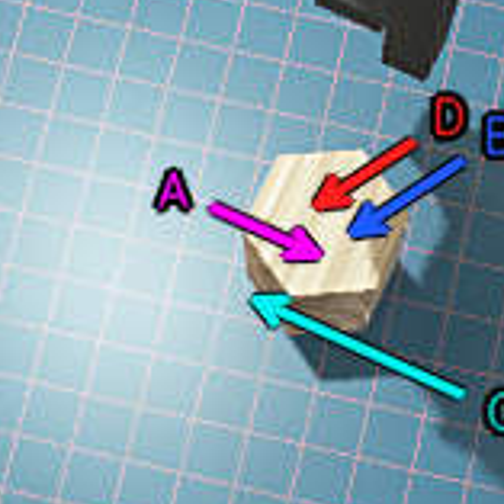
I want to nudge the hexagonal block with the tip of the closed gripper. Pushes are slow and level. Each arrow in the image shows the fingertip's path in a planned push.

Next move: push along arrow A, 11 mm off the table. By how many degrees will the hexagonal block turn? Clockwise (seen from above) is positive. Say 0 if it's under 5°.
0
